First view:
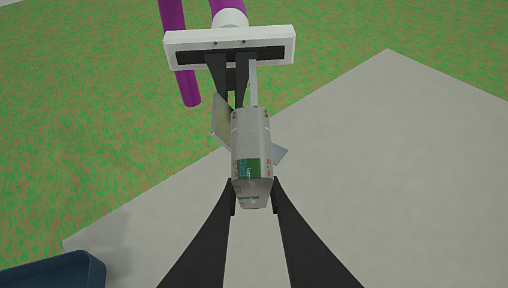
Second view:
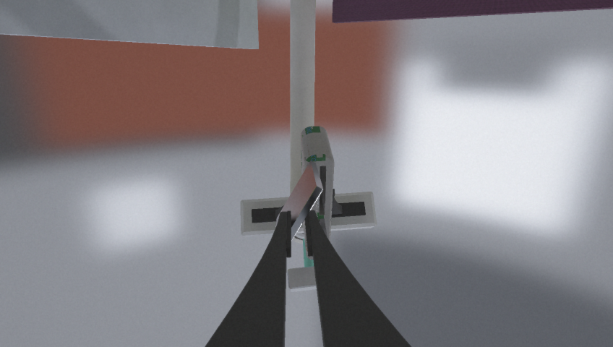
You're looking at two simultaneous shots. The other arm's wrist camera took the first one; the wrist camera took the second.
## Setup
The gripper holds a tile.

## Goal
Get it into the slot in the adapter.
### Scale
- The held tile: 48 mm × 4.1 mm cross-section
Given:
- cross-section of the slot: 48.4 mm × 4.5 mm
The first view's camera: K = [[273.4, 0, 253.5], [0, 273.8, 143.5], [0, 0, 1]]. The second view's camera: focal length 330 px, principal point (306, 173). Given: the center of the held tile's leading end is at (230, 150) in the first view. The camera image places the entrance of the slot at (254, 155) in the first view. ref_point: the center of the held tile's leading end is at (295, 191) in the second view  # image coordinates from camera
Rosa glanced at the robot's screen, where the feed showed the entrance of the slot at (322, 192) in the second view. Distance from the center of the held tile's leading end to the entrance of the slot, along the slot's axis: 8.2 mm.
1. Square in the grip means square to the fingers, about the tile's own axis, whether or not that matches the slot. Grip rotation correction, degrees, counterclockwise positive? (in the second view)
+32°
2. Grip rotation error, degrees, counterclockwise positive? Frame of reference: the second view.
-32°
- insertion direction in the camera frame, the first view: [0.04, 0.94, -0.35]
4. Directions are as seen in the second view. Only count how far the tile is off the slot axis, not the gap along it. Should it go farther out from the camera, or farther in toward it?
Farther out from the camera, 11.9 mm.
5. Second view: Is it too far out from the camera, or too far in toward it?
Too far in toward the camera, 11.9 mm.
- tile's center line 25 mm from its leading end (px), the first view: (230, 129)
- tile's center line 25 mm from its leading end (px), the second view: (296, 204)
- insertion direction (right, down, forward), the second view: [-0.08, -0.63, 0.77]
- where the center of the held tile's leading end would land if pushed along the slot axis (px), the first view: (231, 159)
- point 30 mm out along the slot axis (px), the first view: (253, 120)
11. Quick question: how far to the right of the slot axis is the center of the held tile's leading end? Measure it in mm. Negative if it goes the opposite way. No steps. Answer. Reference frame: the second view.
-18.7
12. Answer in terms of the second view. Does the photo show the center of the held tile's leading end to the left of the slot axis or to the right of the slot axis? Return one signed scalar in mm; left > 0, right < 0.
18.7
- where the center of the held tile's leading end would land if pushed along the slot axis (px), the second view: (295, 183)
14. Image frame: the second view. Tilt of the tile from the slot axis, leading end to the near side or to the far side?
far side
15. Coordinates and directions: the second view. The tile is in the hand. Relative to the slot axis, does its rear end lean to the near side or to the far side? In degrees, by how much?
near side, 23 degrees
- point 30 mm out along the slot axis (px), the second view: (327, 222)
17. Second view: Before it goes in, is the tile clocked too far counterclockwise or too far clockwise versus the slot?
clockwise
